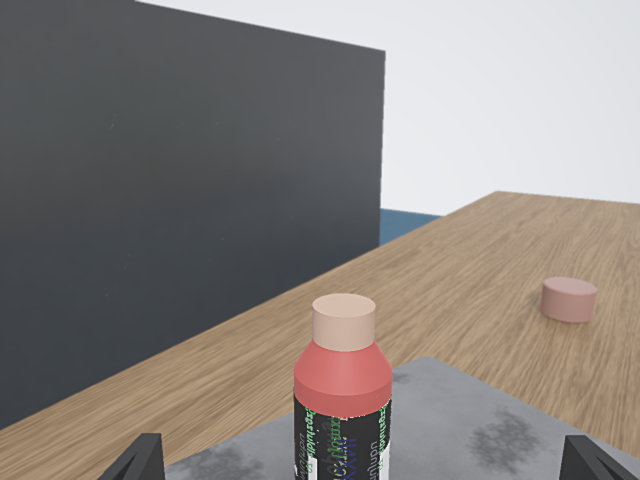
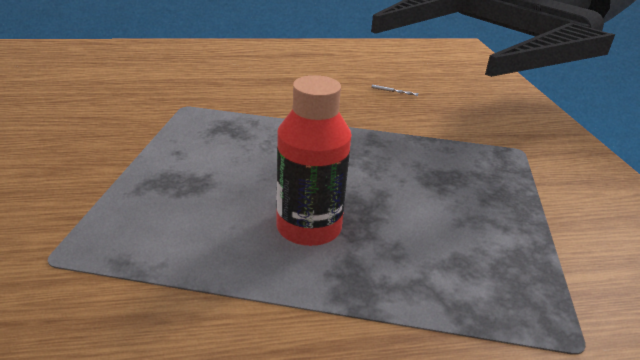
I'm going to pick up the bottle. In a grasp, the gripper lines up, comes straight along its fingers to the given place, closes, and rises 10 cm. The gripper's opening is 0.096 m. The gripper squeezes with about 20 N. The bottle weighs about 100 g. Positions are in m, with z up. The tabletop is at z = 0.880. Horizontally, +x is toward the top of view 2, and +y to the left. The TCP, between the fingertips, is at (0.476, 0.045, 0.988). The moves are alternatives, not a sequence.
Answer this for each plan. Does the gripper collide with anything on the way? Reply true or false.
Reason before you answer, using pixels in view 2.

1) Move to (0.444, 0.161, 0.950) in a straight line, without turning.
Path of the gripper's tip: (427, 43) to (256, 104)
Height above the table: 0.108 m to 0.070 m
After 0.098 m, a finger hits the bottle at (344, 124).
Answer: true

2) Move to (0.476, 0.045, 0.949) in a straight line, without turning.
Path of the gripper's tip: (427, 43) to (418, 95)
Height above the table: 0.108 m to 0.069 m
Nothing is in the way.
Answer: false
